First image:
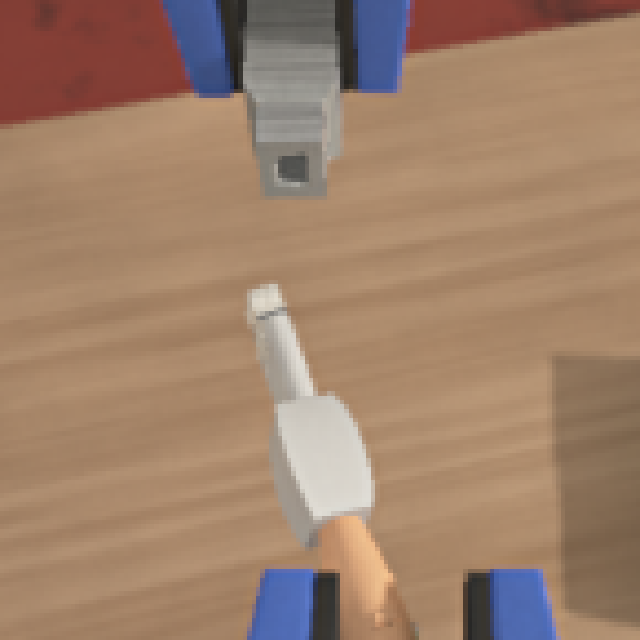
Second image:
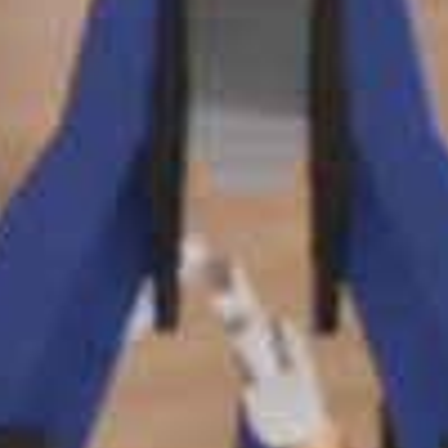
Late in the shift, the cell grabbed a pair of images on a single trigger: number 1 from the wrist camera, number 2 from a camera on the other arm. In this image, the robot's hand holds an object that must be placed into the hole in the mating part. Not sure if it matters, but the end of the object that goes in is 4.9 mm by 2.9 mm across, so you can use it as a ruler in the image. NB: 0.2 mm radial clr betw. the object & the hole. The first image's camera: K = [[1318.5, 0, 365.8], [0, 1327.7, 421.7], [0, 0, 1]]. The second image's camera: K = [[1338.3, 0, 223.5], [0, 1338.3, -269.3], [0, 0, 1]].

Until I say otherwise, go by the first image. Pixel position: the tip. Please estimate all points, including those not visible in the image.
(260, 299)
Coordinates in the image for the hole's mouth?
(292, 170)
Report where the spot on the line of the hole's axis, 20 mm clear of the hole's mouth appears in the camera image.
(286, 326)
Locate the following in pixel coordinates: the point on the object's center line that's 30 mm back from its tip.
(350, 561)
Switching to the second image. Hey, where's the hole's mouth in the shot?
(247, 149)
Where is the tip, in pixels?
(220, 276)
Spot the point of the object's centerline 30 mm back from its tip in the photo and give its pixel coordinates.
(303, 427)
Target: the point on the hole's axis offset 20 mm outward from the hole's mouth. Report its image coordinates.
(246, 275)
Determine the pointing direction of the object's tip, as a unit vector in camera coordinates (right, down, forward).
[-0.32, -0.79, -0.52]
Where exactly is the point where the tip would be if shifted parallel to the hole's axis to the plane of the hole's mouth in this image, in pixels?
(220, 162)
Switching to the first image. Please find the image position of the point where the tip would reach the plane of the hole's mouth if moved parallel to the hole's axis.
(266, 161)
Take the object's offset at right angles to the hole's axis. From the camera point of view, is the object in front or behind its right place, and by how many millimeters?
In front, 1.4 mm
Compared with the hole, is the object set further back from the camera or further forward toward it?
Further forward
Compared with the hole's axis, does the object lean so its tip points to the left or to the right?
Left
